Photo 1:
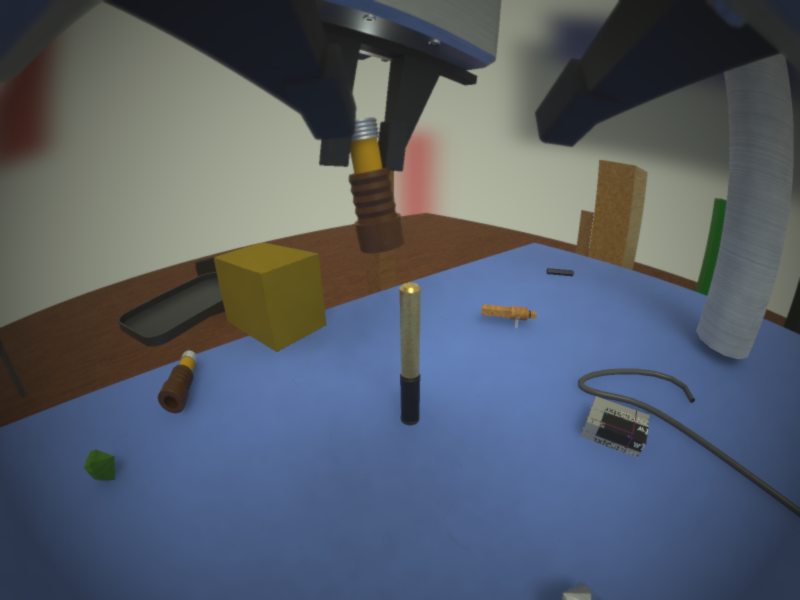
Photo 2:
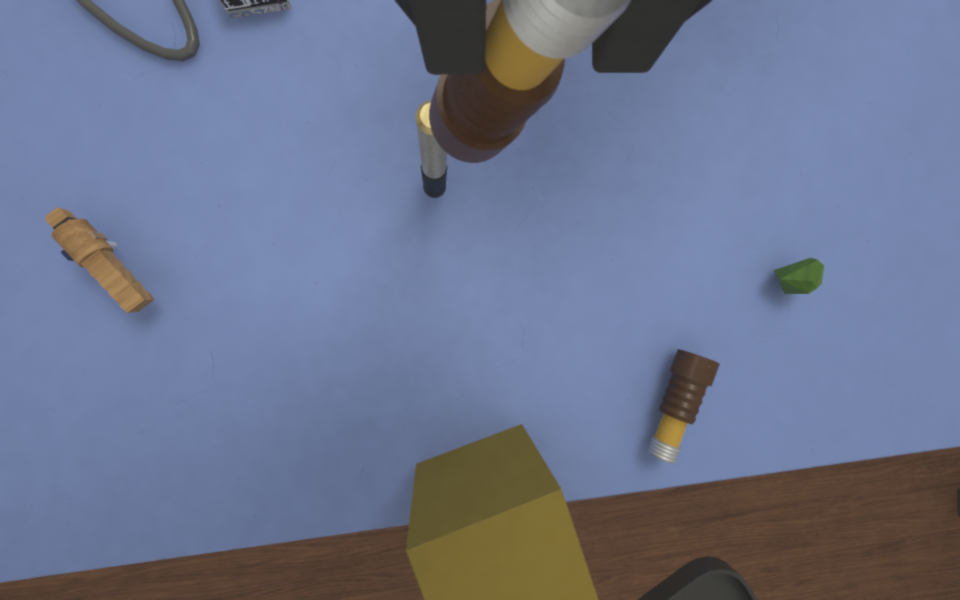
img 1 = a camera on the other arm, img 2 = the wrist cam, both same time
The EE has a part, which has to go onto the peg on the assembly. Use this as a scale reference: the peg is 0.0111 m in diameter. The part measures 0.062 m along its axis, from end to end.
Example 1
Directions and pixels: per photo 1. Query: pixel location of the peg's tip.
[410, 285]
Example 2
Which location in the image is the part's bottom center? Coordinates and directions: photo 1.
[382, 245]
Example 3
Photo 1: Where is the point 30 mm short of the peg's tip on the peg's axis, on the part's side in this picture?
[410, 227]
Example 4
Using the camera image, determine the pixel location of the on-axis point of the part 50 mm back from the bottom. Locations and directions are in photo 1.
[363, 145]
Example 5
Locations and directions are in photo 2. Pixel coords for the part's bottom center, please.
[470, 119]
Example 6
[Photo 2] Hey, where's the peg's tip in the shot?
[432, 115]
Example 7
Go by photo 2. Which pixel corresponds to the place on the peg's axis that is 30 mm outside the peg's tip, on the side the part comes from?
[431, 64]
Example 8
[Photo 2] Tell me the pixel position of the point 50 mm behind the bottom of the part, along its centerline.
[547, 10]
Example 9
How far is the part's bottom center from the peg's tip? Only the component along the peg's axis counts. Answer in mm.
21 mm
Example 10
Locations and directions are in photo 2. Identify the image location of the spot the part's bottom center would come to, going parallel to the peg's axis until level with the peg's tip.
[465, 145]
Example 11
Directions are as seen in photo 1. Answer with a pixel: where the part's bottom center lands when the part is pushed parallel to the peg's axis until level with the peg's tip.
[383, 284]
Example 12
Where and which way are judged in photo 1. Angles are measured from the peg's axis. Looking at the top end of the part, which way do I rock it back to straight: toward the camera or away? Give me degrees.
Away from the camera, 2.2°
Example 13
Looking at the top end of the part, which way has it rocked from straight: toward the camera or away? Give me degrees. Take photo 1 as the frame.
Toward the camera, 2.2°
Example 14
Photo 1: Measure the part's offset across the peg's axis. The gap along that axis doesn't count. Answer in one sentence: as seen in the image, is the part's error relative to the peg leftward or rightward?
Its error is leftward.
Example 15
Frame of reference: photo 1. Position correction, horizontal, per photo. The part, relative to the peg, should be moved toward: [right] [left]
Right
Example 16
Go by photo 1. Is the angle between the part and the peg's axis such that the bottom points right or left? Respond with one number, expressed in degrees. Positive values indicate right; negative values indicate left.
8.9
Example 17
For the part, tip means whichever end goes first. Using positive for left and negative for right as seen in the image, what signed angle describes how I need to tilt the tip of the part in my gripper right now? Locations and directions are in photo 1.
8.9°
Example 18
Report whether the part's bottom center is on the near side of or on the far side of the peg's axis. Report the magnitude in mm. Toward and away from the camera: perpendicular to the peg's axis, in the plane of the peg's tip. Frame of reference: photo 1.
far side, 1 mm
